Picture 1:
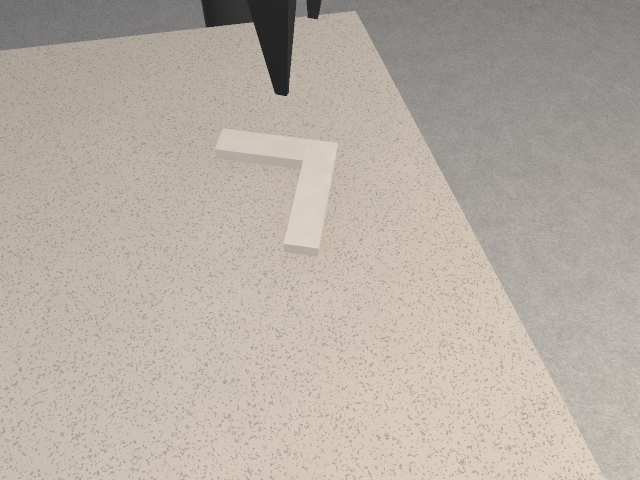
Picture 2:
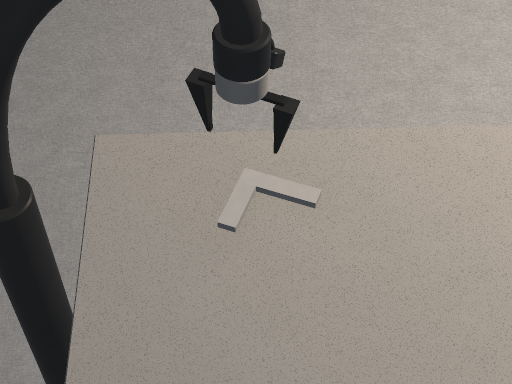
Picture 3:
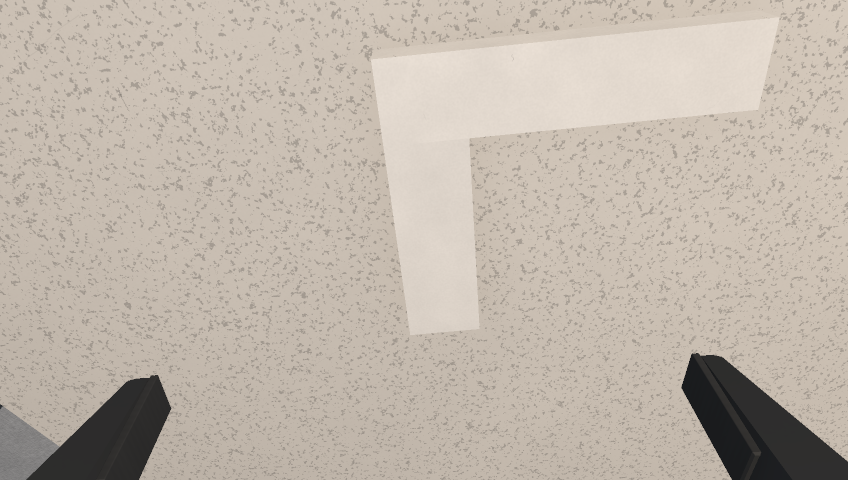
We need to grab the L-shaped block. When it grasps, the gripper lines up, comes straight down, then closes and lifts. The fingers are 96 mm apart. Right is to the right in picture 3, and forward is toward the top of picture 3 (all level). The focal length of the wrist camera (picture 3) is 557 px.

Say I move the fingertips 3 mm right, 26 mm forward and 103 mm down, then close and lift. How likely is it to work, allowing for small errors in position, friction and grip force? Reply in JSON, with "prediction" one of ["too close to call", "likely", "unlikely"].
{"prediction": "unlikely"}

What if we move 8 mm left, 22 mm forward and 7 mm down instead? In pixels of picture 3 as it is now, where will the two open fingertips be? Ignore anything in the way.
(103, 268) and (654, 246)
